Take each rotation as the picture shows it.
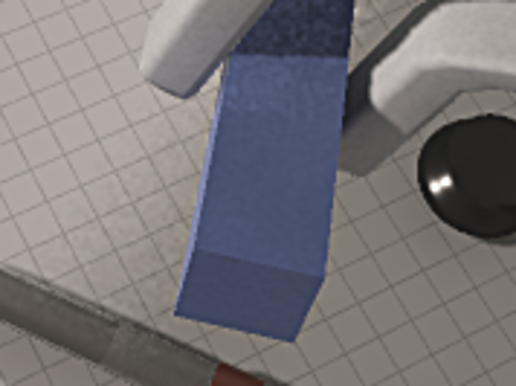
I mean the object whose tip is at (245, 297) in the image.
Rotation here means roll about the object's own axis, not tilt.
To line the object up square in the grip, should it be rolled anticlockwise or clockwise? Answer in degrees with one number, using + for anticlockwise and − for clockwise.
-18
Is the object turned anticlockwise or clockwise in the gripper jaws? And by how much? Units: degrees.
anticlockwise, 18 deg
